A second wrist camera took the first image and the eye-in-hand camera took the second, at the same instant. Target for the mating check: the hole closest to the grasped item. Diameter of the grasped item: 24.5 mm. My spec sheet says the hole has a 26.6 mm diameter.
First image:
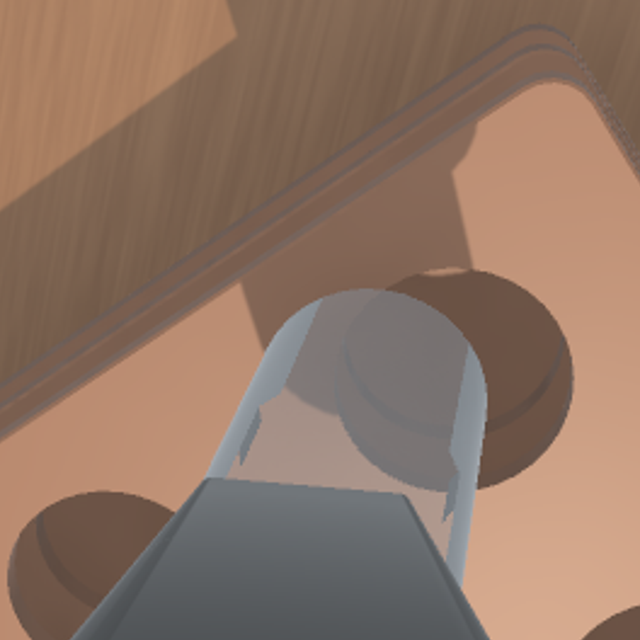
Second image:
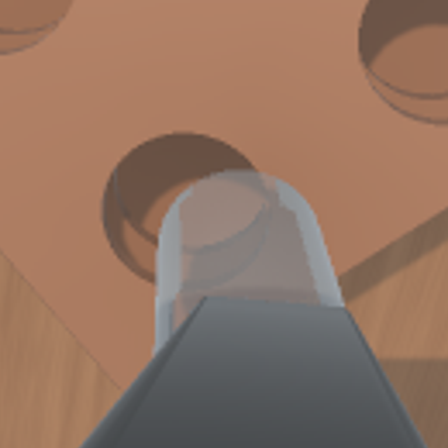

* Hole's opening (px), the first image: (452, 384)
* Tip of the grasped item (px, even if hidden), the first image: (372, 396)
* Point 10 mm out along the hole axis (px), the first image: (453, 419)
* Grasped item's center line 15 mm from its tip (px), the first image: (354, 454)
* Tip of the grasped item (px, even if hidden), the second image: (239, 245)
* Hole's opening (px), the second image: (185, 213)
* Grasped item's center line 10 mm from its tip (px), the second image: (243, 271)
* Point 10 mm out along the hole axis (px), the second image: (181, 237)
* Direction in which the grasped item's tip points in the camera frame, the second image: [-0.08, -0.47, 0.88]
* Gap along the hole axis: 8.8 mm
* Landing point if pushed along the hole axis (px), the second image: (240, 224)
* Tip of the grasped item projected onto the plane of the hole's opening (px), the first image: (375, 366)
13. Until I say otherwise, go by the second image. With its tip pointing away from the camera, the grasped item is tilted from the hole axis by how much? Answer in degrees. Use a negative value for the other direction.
1
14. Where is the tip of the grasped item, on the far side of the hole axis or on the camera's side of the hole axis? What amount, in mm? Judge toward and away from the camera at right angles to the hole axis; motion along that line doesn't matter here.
0.6 mm to the far side
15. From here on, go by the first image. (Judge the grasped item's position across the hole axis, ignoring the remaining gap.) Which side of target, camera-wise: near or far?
Near.
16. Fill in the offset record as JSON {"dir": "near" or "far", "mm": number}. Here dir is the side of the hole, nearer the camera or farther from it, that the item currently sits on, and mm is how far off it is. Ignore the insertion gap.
{"dir": "near", "mm": 1.7}
